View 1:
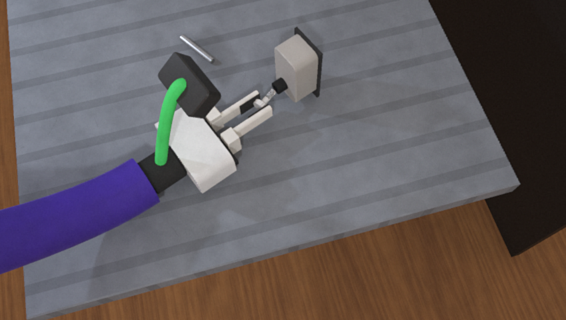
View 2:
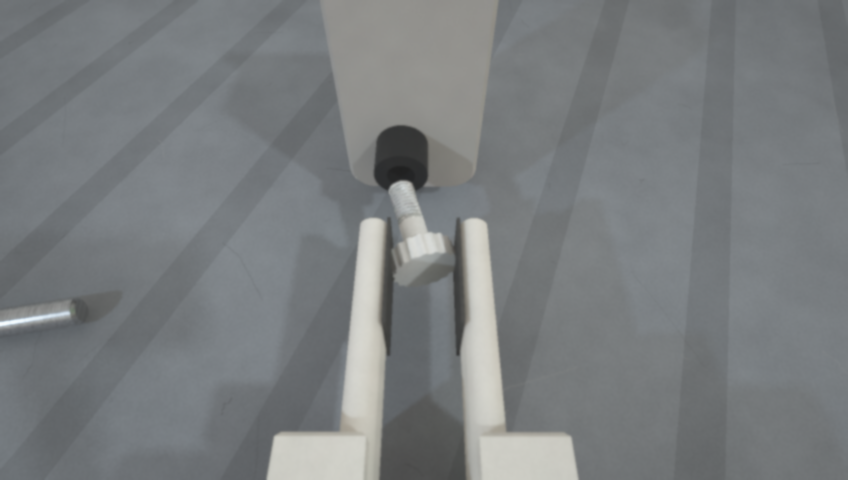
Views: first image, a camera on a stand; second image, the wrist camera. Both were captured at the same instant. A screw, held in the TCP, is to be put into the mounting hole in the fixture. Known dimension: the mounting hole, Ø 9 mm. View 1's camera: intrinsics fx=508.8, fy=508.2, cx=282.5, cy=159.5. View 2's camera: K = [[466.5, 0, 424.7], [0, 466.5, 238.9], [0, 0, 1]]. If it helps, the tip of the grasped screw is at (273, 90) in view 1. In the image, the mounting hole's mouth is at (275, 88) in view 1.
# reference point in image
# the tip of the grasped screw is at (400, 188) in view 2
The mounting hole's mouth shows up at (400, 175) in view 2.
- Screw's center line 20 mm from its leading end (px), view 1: (264, 102)
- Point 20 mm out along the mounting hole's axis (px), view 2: (398, 226)
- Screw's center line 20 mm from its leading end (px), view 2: (416, 240)
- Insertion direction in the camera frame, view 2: [0.00, -0.82, 0.57]
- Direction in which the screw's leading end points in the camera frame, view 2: [-0.26, -0.82, 0.51]
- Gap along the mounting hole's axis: 3.0 mm
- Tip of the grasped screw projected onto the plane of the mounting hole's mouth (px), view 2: (401, 181)
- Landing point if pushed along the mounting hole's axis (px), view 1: (275, 89)
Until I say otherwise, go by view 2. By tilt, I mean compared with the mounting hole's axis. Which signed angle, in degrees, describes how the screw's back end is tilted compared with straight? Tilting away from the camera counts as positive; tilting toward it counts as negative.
+2°
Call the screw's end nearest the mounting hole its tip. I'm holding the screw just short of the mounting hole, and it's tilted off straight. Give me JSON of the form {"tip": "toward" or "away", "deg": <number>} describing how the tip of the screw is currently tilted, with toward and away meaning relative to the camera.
{"tip": "toward", "deg": 2}
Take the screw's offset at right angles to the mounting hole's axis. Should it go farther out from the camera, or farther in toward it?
Farther in toward the camera, 2.8 mm.
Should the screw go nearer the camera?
Yes
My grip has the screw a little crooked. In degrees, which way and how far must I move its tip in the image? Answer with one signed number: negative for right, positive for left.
-16°
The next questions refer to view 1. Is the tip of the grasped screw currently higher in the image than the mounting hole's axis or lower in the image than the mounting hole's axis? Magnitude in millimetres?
1.2 mm lower
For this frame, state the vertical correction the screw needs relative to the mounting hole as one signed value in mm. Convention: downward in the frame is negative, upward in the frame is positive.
+1.2 mm
